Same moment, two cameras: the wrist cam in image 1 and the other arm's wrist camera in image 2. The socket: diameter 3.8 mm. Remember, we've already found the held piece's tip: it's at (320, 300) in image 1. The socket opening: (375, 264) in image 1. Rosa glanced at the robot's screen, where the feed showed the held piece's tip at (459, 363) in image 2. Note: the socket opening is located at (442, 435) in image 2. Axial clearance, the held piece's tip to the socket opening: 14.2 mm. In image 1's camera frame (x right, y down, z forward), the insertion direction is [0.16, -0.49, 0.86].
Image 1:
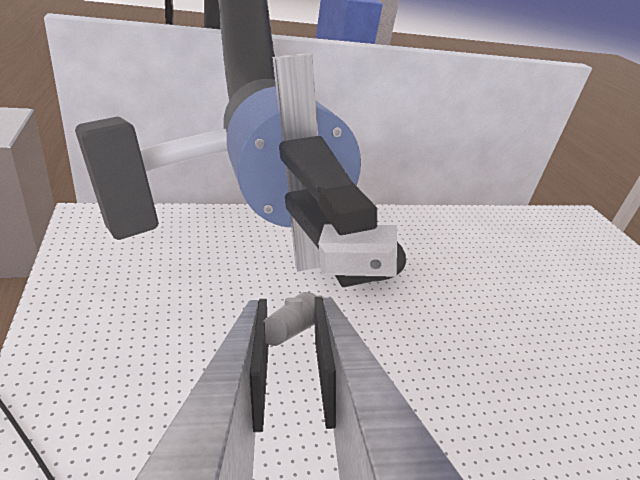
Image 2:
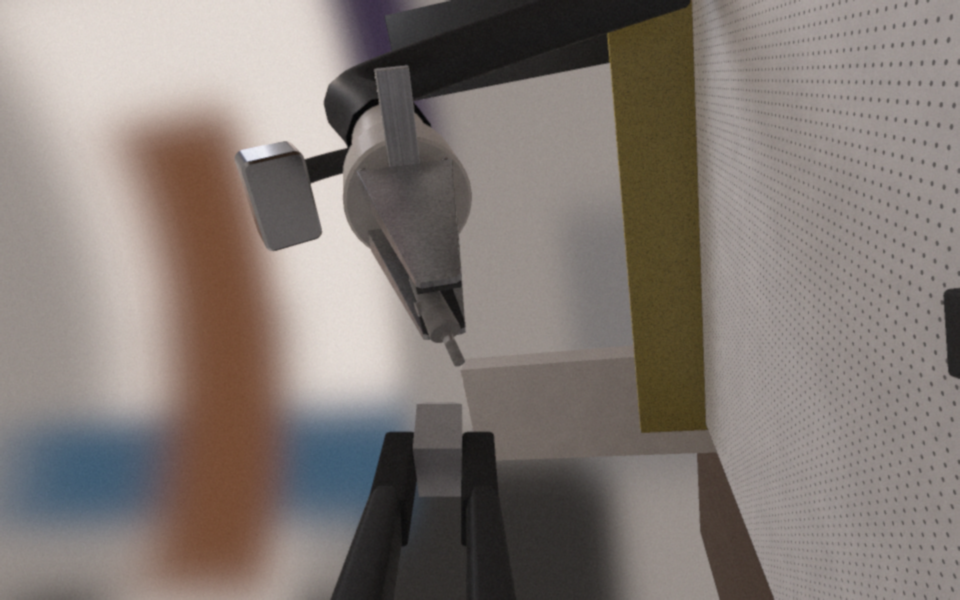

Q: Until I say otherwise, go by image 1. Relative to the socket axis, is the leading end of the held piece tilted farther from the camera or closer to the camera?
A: Farther

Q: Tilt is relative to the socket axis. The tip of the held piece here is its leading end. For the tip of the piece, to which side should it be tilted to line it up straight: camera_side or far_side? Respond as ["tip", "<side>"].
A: ["tip", "camera_side"]

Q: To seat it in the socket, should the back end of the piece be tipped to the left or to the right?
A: right

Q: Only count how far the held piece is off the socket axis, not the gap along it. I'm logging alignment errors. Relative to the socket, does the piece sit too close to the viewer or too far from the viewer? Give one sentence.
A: It sits too far from the viewer.

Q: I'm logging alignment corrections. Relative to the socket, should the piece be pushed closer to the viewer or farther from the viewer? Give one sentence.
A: It should be pushed closer to the viewer.

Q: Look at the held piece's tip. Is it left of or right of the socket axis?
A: Left

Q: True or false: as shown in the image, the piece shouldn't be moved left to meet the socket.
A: True
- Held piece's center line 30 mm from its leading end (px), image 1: (283, 324)
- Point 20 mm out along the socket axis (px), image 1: (372, 299)
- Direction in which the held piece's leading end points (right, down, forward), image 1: [0.33, -0.11, 0.94]
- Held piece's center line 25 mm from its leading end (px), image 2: (430, 301)
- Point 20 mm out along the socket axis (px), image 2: (445, 382)
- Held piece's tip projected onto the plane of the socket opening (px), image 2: (459, 402)
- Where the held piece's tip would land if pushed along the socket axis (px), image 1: (326, 276)

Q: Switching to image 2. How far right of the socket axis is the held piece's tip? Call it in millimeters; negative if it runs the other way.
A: 4

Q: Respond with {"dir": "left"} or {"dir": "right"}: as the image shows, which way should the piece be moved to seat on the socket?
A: {"dir": "left"}
